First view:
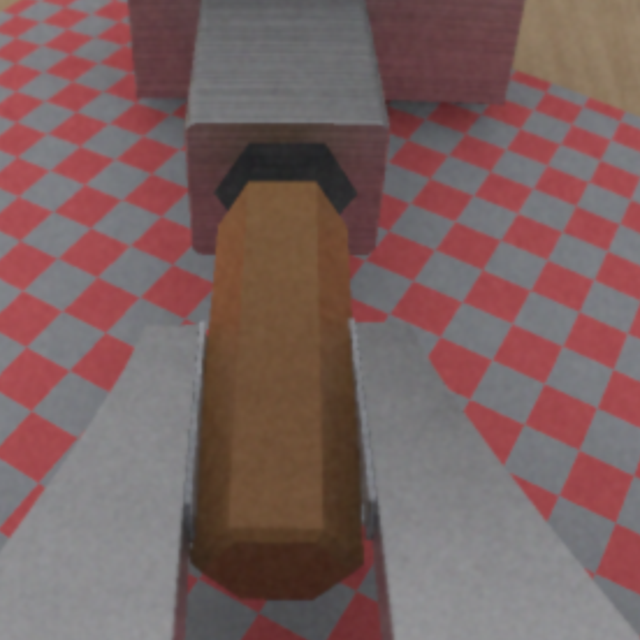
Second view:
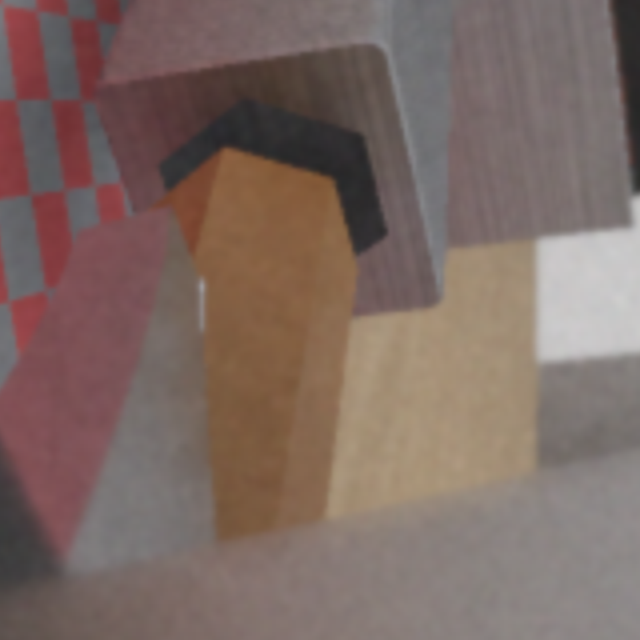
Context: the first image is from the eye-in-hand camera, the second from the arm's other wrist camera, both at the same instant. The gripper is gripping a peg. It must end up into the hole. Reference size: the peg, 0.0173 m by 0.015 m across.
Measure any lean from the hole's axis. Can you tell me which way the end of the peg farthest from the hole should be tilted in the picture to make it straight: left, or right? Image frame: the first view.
Right
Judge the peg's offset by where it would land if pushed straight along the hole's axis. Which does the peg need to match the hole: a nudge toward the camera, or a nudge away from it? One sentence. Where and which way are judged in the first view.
It needs a nudge toward the camera.
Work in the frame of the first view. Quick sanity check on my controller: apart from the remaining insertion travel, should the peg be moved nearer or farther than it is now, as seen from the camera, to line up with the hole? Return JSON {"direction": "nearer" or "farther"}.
{"direction": "nearer"}
